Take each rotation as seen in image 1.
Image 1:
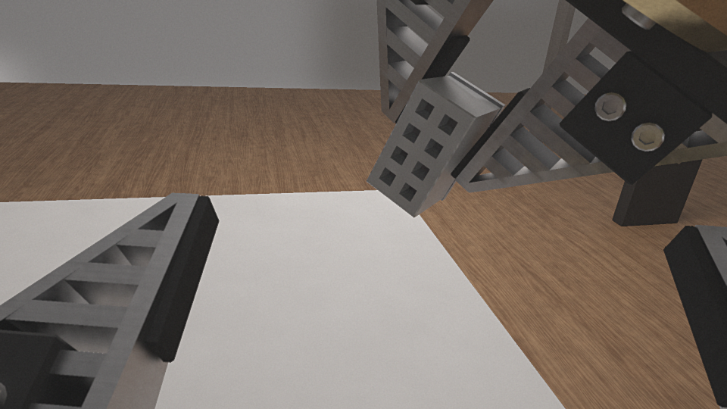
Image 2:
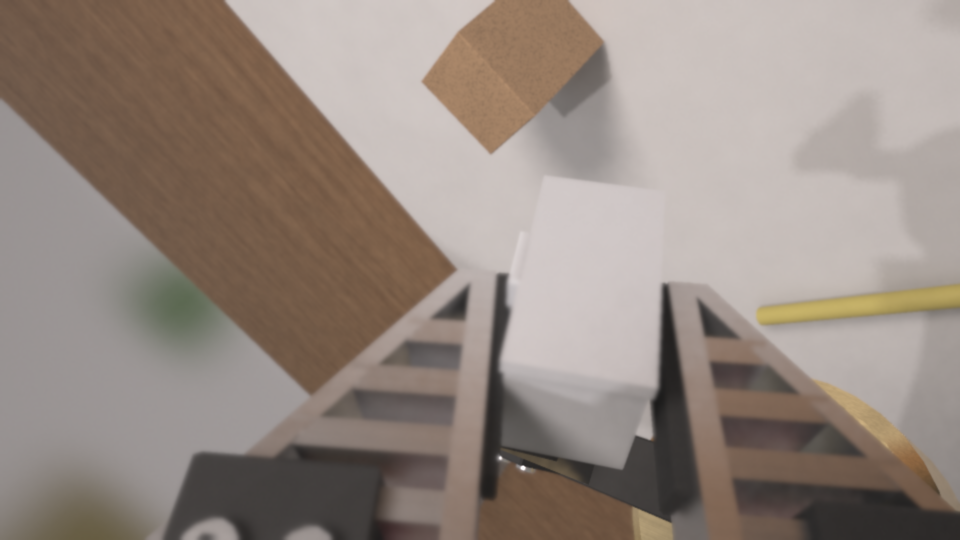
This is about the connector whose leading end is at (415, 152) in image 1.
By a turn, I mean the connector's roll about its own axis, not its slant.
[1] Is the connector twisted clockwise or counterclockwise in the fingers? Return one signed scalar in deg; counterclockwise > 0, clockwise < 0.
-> +8

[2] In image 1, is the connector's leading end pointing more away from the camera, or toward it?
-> Toward

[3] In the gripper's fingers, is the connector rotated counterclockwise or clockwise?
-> Counterclockwise
